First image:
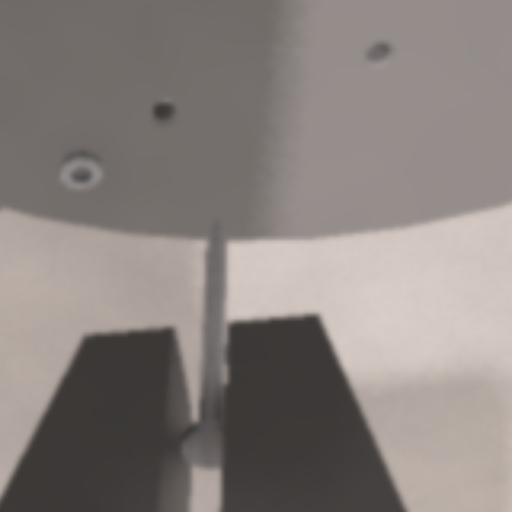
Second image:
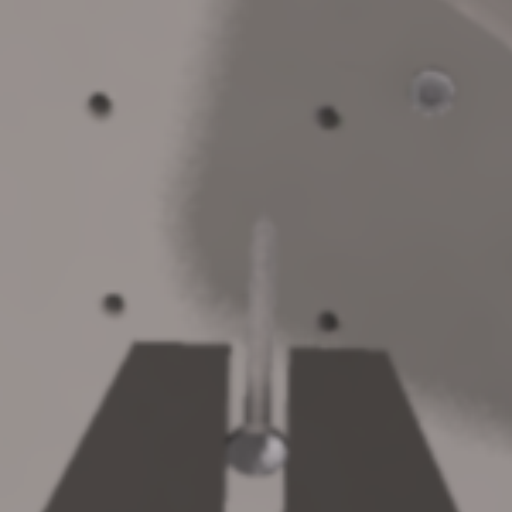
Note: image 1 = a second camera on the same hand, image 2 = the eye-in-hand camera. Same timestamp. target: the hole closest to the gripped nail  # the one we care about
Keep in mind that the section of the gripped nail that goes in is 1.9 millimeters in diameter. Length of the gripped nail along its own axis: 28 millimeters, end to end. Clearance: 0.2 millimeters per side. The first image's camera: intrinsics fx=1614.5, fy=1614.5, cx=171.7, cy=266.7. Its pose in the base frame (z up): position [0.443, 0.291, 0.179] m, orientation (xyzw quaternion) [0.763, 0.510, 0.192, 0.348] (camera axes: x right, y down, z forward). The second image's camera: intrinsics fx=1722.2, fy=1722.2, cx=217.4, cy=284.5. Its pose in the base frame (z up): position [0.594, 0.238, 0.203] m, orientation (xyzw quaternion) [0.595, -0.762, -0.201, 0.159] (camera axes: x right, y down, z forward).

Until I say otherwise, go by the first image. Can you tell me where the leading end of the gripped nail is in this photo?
[217, 220]
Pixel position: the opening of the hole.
[164, 113]
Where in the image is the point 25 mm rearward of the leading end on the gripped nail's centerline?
[210, 421]
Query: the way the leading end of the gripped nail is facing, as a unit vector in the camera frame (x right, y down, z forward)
[0.04, -0.62, 0.79]
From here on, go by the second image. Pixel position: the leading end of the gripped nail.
[264, 212]
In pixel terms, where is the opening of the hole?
[327, 120]
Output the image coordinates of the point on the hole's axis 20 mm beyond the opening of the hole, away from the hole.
[283, 226]
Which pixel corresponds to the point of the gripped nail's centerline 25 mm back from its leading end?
[257, 425]
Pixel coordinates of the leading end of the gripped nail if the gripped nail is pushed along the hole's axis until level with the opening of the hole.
[302, 126]
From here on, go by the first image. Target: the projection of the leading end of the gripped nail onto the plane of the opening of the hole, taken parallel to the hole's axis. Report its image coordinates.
[185, 102]
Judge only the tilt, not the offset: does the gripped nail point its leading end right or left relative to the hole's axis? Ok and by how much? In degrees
Right, 10°
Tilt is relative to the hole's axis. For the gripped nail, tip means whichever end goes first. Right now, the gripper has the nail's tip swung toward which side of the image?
Right
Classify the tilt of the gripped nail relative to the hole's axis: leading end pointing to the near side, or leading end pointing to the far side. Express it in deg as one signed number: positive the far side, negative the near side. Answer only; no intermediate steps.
8
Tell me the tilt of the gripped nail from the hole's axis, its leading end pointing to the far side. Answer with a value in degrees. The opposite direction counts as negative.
8
